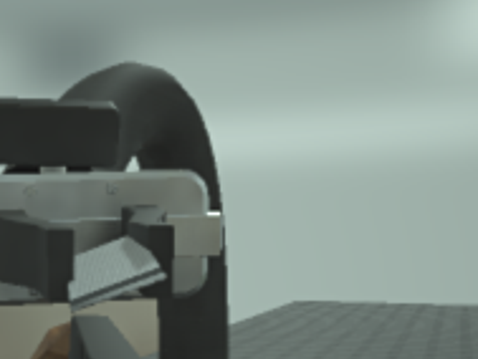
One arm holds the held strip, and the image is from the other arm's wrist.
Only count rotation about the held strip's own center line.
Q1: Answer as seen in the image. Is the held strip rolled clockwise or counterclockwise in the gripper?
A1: Counterclockwise
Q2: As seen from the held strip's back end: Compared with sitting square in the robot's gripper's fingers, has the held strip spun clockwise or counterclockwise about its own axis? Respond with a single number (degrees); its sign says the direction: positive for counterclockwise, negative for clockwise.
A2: -20
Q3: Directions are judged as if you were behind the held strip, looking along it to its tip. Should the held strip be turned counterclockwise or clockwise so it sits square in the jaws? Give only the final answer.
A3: Counterclockwise
